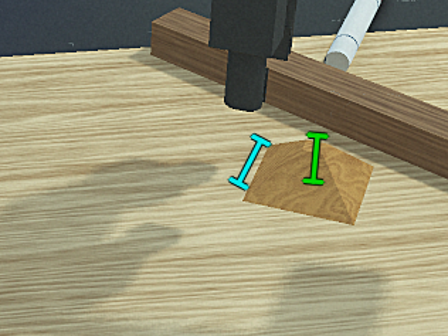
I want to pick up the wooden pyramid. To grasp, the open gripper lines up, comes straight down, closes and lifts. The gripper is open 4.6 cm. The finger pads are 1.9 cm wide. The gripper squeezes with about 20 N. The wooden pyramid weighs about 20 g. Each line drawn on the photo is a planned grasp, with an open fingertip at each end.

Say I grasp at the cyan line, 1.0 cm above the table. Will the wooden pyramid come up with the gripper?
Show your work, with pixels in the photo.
Open fingertips: [238, 183] and [260, 140]
Way in: clear.
Between the pads: nothing. They close 0.3 cm short of it.
Answer: No
